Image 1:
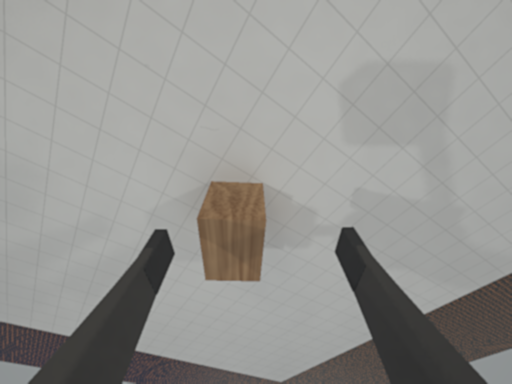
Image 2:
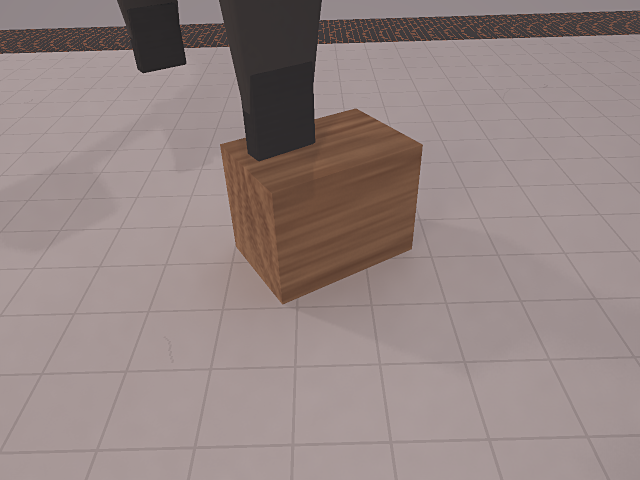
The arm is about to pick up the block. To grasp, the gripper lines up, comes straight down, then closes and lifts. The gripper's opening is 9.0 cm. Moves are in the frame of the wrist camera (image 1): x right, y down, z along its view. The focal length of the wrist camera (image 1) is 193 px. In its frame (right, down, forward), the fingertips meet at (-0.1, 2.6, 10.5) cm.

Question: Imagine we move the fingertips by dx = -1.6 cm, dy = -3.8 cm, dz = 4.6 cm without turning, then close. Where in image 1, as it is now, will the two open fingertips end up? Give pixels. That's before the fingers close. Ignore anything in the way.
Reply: (176, 177) and (291, 176)

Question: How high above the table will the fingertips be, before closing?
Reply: 1.2 cm

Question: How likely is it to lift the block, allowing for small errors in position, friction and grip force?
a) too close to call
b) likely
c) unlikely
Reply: a
